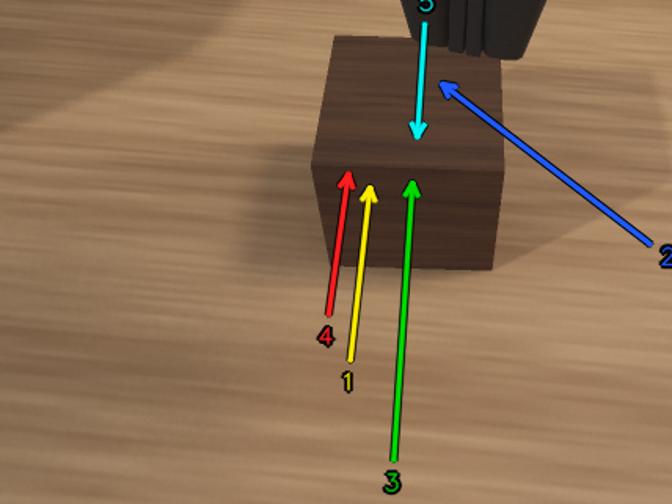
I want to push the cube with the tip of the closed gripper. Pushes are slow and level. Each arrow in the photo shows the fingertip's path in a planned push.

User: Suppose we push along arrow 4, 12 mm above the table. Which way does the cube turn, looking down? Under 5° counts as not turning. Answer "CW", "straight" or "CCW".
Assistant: CW
